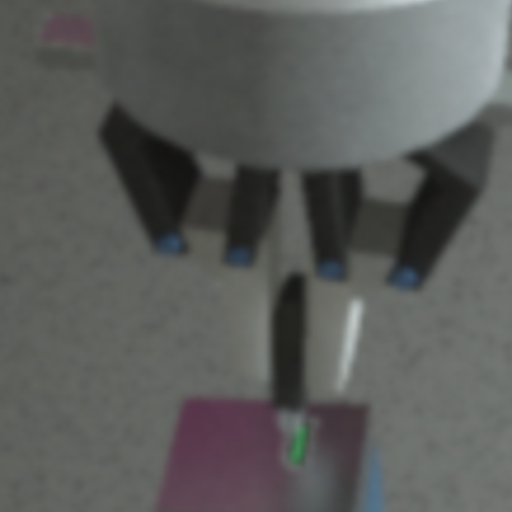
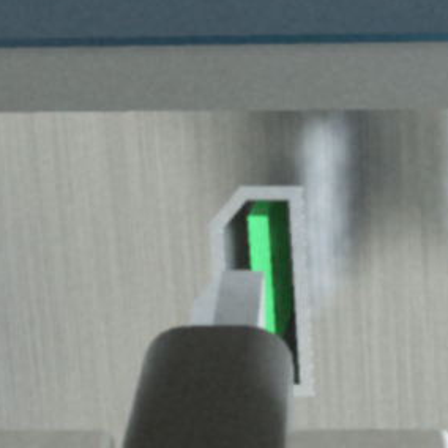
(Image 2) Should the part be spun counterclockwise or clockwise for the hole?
Counterclockwise

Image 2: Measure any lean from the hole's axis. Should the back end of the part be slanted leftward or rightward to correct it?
It should be slanted leftward.

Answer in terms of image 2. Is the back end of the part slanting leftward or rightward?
It slants rightward.

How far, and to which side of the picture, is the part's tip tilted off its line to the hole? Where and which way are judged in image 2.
6° to the left
